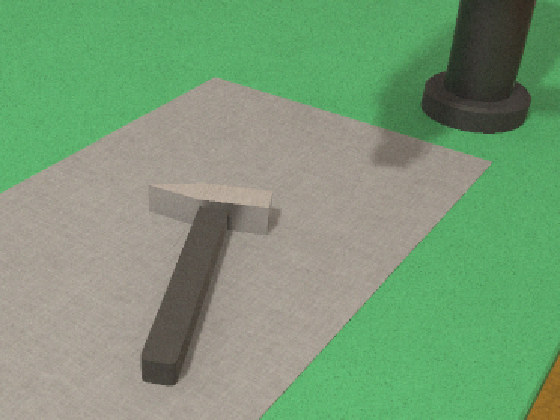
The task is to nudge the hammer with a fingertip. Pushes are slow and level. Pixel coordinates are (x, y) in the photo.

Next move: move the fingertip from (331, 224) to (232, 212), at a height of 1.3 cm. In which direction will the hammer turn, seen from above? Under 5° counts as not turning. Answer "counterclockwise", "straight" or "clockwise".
straight

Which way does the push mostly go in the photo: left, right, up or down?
left
